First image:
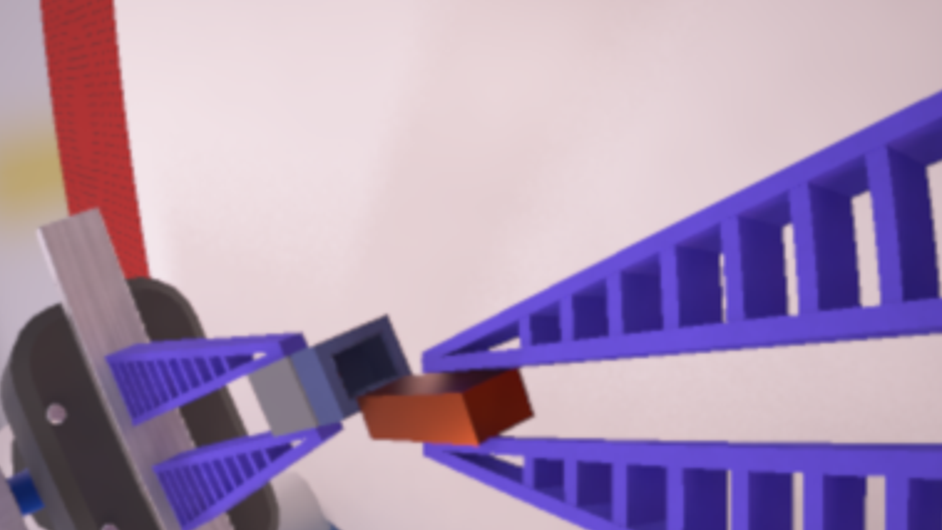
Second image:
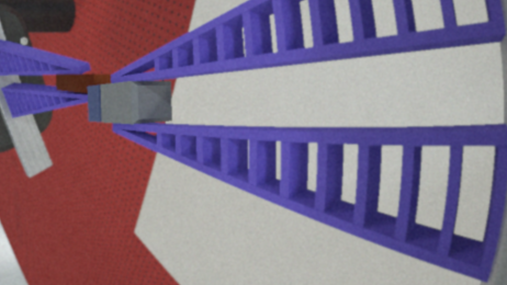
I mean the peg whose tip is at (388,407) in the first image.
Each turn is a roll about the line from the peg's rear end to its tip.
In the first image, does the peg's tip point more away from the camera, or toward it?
away
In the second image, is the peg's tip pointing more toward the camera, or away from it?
toward
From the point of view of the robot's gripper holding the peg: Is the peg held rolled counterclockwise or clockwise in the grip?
counterclockwise
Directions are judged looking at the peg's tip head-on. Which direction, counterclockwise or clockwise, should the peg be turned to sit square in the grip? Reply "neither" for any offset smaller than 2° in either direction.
counterclockwise
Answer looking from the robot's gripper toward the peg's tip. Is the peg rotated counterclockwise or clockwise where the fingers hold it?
counterclockwise
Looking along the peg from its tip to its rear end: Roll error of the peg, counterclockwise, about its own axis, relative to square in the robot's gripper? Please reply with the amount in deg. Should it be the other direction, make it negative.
-20.4
